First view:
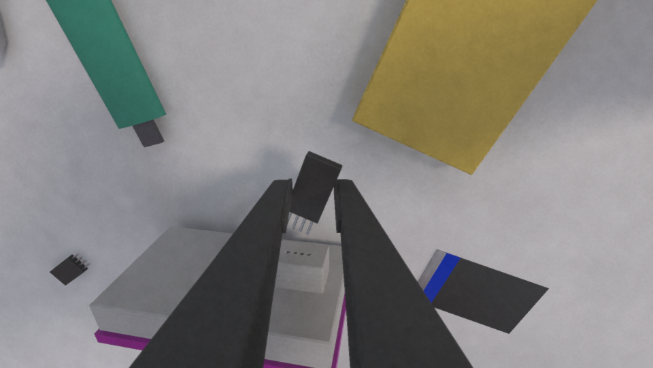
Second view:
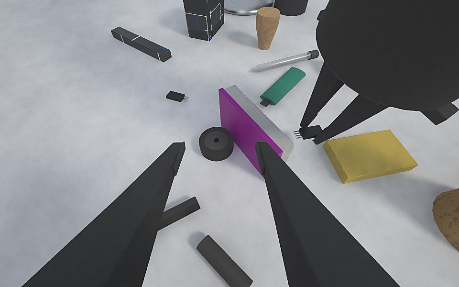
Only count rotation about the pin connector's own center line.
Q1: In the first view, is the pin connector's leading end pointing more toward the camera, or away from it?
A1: Away
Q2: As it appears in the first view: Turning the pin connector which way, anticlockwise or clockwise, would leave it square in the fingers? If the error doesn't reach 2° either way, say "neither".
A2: Anticlockwise
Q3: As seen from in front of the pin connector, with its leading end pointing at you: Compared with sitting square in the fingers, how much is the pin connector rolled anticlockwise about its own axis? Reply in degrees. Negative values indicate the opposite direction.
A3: 12
